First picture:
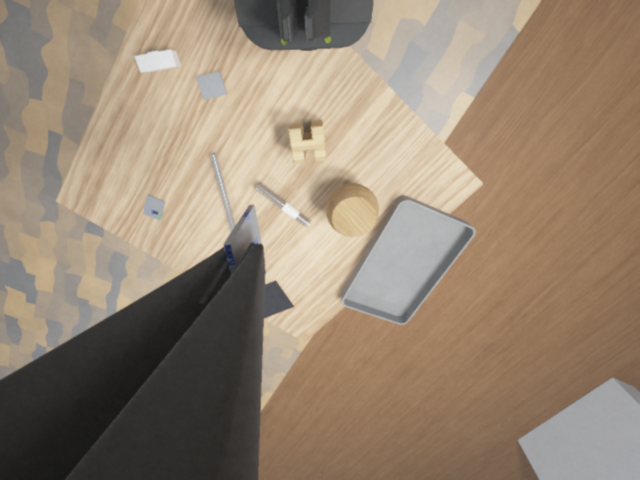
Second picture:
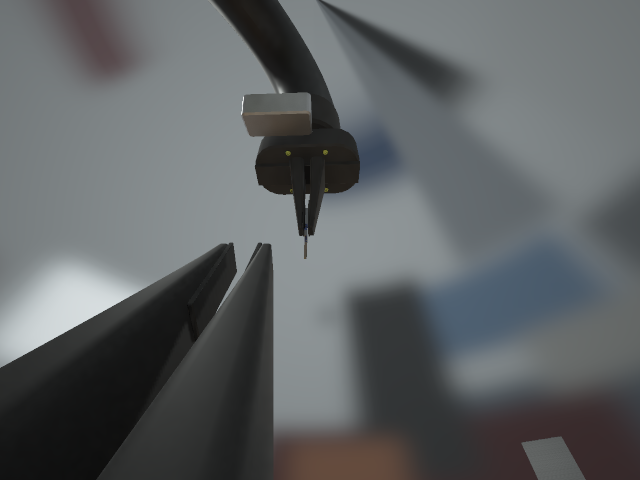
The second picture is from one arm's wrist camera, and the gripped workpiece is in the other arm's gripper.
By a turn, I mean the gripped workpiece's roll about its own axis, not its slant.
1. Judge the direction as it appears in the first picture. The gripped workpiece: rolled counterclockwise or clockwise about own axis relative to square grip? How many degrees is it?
counterclockwise, 5°
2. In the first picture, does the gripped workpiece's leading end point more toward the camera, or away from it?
away
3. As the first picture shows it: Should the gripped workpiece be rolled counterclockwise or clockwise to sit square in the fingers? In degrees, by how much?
clockwise, 5°
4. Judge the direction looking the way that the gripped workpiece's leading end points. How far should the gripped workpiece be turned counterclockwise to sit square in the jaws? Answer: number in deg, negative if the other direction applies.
-5
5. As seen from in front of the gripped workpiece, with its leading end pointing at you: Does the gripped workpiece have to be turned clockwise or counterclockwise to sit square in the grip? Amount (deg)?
counterclockwise, 5°
